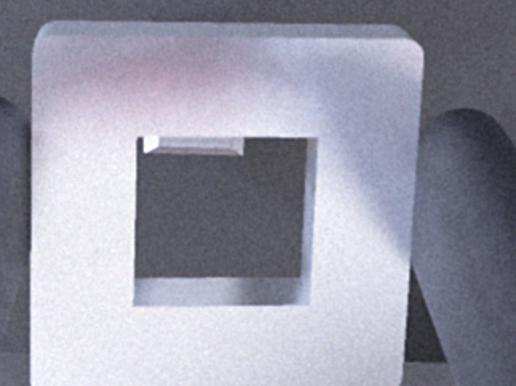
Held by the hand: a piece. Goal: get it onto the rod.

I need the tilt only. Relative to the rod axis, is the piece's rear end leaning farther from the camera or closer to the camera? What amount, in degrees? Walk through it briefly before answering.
Leading end at (220, 198)
10 mm back along its center line: (226, 231)
If it were straight, that would be at (221, 236)
The difference has a component of 4.8 px closer to the camera
At about 7.62 px/mm, that's 4.8 / 7.62 = 0.6 mm
Its rear end leans asin(0.6 / 10) = 3° that way, so its leading end points farther from the camera
=> 3 degrees closer
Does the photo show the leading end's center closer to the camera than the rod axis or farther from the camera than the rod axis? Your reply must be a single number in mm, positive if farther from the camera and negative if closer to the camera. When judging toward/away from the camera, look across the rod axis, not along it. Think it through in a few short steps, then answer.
Leading end at (220, 198), rod at (194, 113)
Gap along the axis ≈ 15.8 mm
Pushed straight on, it lands at (218, 148)
Its miss has a component of 34.9 px farther from the camera
Scale that way ≈ 6.55 px/mm
Offset = 34.9 / 6.55 = 5.3 mm
=> 5.3
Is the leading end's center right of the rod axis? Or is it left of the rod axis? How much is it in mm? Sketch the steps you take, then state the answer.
Leading end at (220, 198), rod at (194, 113)
Gap along the axis ≈ 15.8 mm
Pushed straight on, it lands at (218, 148)
Its miss has a component of 23.7 px right
Scale that way ≈ 7.03 px/mm
Offset = 23.7 / 7.03 = 3.4 mm
=> 3.4 mm right
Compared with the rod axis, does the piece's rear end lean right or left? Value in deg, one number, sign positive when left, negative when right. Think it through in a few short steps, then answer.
Leading end at (220, 198)
10 mm back along its center line: (226, 231)
If it were straight, that would be at (221, 236)
The difference has a component of 5.7 px right
At about 8.38 px/mm, that's 5.7 / 8.38 = 0.7 mm
Its rear end leans asin(0.7 / 10) = 4° that way, so its leading end points left
=> -4
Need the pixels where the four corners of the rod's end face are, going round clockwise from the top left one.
(159, 77), (232, 79), (229, 147), (157, 145)
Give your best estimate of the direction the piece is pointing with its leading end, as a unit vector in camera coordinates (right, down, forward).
[-0.08, -0.17, 0.98]
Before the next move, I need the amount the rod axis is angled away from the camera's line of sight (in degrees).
22
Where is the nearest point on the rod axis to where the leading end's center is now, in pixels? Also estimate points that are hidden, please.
(193, 159)
